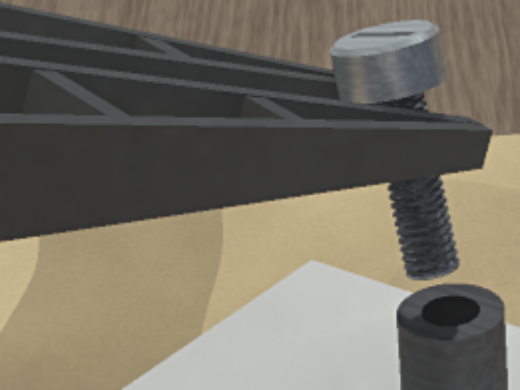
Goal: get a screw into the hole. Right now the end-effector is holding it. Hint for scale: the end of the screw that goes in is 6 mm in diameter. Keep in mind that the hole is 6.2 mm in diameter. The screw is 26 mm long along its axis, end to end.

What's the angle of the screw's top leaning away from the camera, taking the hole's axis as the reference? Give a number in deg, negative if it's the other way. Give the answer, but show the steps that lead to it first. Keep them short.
If it were straight, the screw would be seen about 60° from end-on
It's seen about 72° from end-on
Its top leans 72 - 60 = 12° farther from the camera, so its tip points closer to the camera
Answer: 12
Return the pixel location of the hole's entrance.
(450, 311)
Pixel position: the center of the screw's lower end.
(433, 270)
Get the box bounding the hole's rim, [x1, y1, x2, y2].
[420, 295, 480, 326]
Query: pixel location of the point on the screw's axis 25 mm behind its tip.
(384, 41)
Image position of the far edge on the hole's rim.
(449, 295)
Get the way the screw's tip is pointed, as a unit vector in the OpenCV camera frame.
[0.19, 0.97, 0.17]
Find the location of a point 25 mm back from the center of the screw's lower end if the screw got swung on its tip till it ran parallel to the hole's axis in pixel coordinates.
(420, 52)
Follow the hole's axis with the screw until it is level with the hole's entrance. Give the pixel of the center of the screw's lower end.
(435, 312)
